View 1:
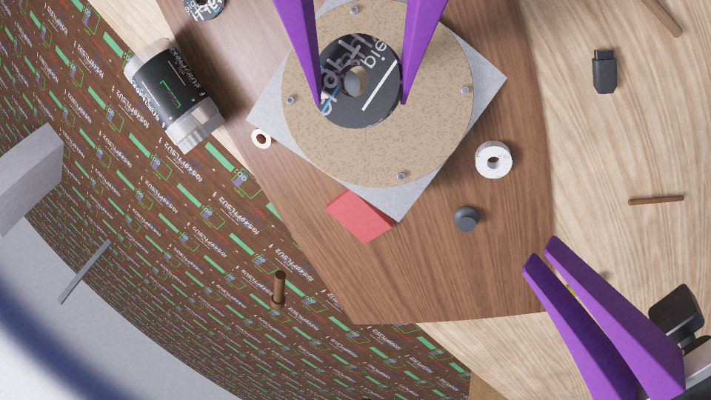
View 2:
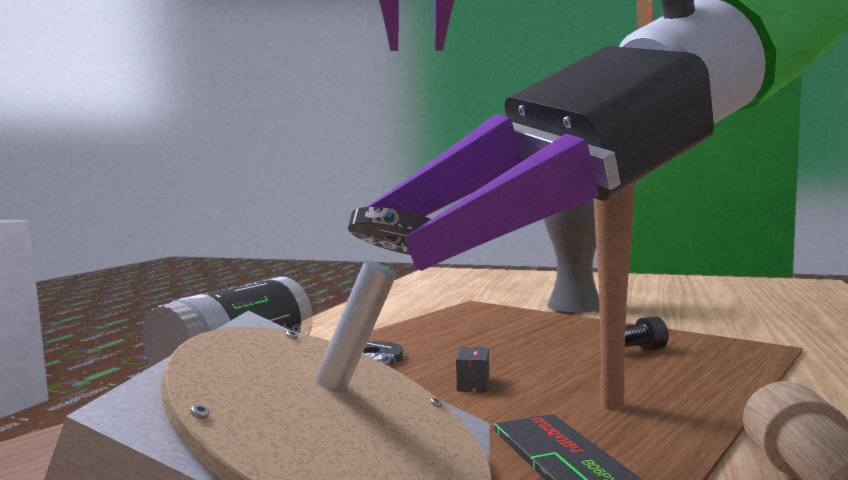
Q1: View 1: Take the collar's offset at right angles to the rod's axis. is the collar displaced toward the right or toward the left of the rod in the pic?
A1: toward the right
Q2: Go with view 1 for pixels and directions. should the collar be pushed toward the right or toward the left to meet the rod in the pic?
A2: toward the left
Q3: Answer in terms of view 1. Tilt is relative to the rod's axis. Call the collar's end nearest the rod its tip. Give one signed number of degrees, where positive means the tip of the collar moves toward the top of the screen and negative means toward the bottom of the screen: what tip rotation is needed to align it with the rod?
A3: 2
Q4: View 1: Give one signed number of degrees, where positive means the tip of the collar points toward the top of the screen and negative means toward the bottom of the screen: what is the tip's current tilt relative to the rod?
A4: -2
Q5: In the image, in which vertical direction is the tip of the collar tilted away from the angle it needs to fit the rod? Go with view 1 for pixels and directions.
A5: Down
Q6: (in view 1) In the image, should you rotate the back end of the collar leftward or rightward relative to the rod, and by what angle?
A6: Rightward, 25°
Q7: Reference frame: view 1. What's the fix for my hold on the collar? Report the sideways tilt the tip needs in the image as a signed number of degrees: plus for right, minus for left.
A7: -25°
